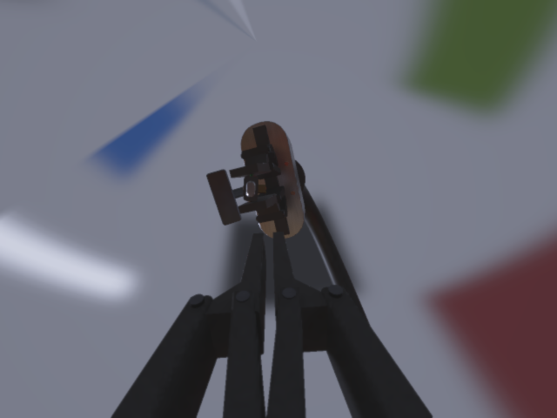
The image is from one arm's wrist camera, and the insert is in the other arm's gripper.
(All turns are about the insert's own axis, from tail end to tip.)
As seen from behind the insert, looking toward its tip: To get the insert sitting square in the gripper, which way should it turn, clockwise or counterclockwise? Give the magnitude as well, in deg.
clockwise, 15 degrees
